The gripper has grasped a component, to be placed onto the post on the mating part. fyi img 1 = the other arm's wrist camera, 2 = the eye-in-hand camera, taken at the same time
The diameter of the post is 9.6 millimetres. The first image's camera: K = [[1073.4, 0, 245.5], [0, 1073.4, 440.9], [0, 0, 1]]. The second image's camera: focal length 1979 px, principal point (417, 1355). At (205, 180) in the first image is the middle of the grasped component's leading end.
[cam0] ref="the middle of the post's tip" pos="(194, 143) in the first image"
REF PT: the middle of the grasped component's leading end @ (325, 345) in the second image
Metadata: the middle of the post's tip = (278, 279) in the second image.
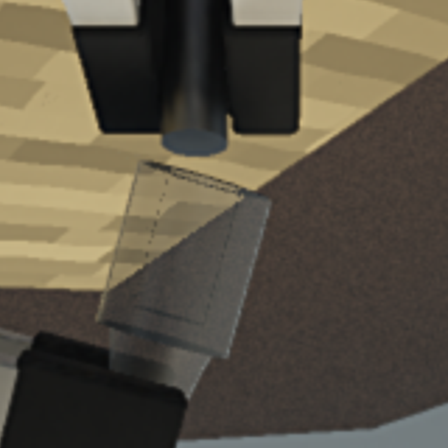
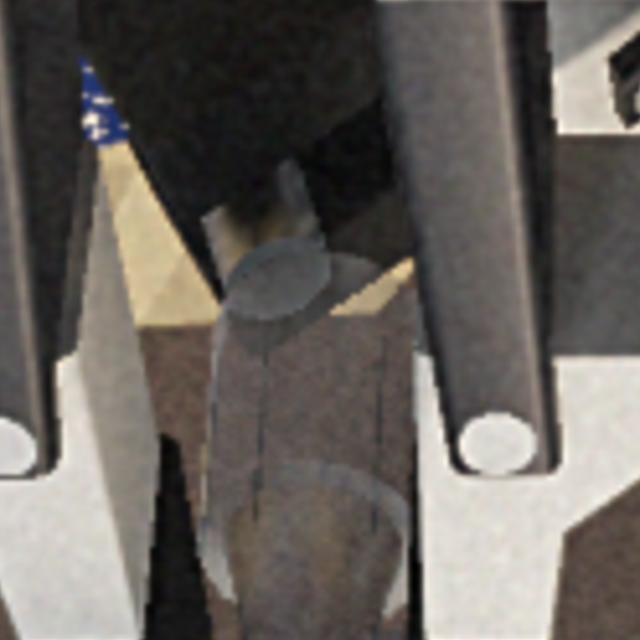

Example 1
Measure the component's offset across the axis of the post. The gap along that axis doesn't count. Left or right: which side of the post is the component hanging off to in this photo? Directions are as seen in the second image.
right
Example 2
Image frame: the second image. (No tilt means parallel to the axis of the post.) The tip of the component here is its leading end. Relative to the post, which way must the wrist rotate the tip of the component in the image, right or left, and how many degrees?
Left, 16 degrees
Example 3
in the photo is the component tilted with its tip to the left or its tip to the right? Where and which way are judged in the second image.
right
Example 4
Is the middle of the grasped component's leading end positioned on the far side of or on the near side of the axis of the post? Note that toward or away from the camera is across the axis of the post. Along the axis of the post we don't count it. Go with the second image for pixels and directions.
far side
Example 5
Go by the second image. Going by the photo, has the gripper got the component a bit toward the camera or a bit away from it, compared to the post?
A bit away from the camera, 2 mm.
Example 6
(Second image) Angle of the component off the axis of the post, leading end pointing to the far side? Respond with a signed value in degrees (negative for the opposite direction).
15
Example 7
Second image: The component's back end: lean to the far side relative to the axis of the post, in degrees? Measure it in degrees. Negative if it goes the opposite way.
-15
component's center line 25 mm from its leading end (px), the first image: (158, 353)
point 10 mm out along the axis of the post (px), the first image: (192, 211)
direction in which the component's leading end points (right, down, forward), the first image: [0.27, -0.95, -0.14]
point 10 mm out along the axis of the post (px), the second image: (311, 378)
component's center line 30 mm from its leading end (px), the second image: (309, 620)
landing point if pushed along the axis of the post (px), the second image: (305, 283)
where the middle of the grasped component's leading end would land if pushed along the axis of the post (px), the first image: (206, 137)
